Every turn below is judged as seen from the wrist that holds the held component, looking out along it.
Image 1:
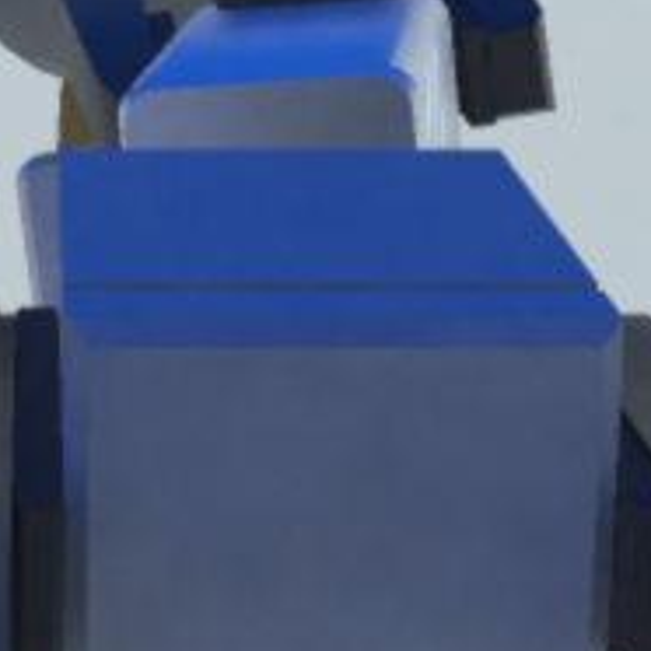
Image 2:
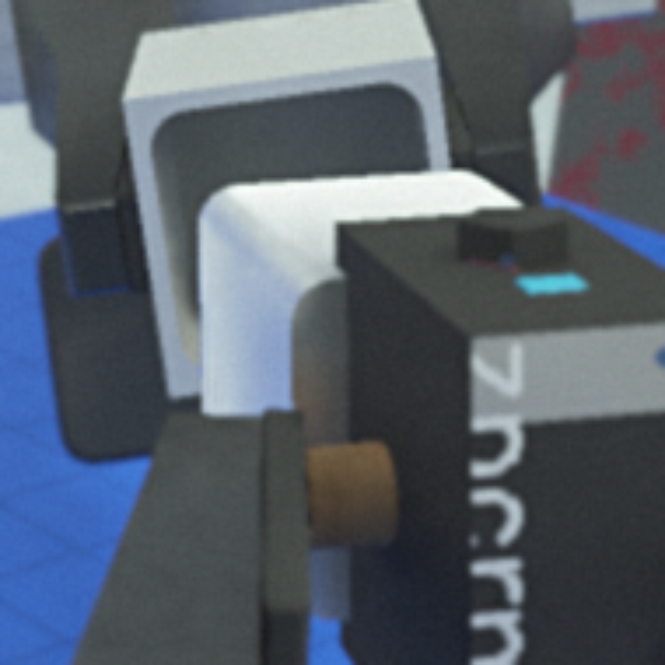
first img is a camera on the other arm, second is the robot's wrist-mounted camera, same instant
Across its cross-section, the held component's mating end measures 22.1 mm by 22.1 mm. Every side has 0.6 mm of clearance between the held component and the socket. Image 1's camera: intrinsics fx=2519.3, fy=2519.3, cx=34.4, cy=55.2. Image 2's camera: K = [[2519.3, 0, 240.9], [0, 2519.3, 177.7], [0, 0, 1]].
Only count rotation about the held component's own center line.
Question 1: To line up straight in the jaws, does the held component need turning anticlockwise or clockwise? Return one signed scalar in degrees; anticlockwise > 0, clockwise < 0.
-3
